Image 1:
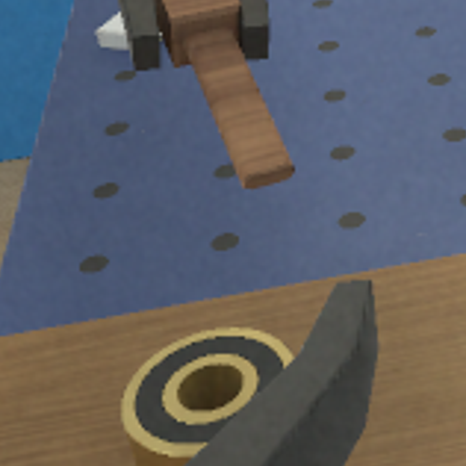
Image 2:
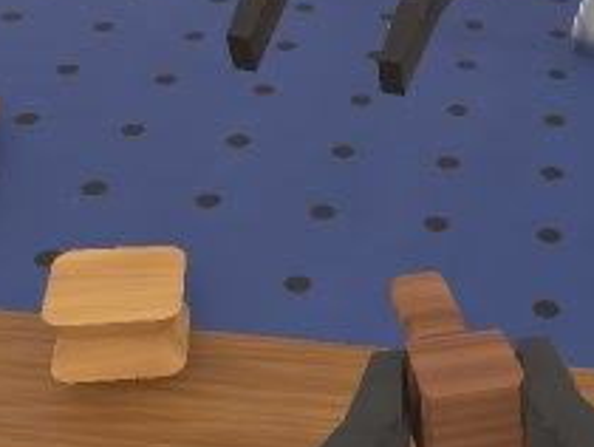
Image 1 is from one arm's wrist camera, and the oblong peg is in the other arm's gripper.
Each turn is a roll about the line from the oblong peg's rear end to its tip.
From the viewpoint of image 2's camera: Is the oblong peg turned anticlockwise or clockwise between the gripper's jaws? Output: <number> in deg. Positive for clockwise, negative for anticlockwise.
1
